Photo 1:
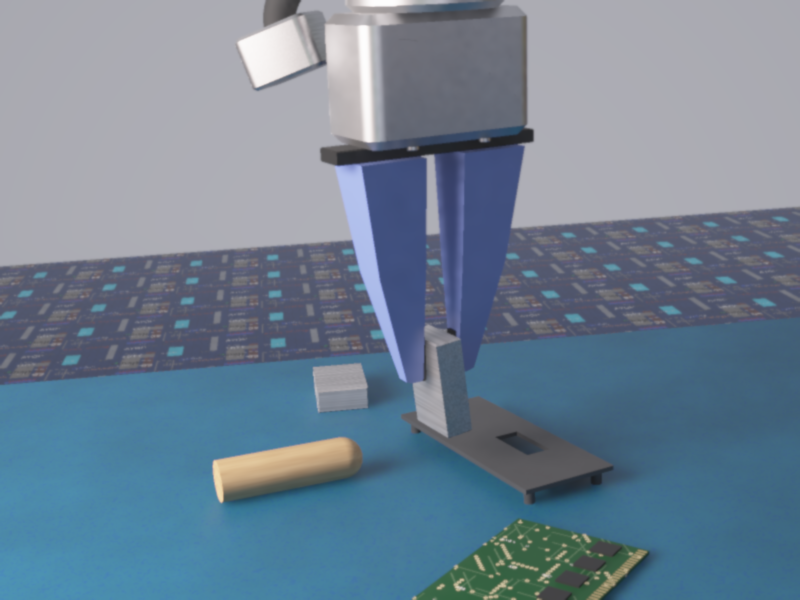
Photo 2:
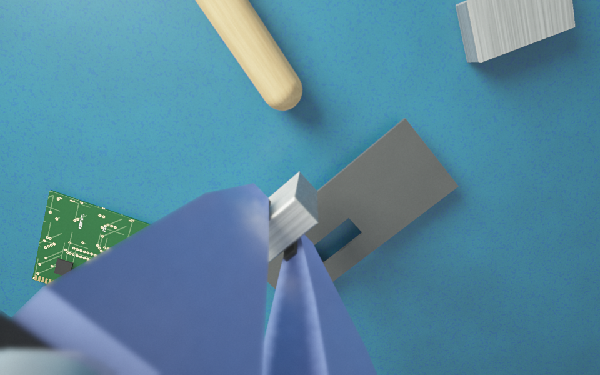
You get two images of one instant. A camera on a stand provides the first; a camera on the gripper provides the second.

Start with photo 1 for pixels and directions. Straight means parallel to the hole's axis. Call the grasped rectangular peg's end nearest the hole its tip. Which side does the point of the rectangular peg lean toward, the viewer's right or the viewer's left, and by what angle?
The viewer's right, 5°
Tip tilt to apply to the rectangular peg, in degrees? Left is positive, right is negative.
+5°
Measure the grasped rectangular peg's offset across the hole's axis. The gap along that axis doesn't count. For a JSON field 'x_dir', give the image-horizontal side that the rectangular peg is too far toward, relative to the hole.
left
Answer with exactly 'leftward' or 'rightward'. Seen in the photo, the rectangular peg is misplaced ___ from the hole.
leftward
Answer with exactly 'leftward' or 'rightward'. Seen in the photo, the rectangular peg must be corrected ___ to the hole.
rightward
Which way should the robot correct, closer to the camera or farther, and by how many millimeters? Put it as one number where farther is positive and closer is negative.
+20.7 mm
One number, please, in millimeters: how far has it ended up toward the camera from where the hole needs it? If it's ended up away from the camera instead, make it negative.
+20.7 mm
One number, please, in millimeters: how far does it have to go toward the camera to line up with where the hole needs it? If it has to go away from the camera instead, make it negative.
-20.7 mm
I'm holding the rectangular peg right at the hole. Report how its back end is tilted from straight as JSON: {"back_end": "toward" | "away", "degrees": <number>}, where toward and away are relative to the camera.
{"back_end": "toward", "degrees": 3}
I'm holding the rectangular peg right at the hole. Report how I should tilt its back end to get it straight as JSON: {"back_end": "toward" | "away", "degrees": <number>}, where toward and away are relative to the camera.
{"back_end": "away", "degrees": 3}
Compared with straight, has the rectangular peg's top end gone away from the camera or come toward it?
Toward
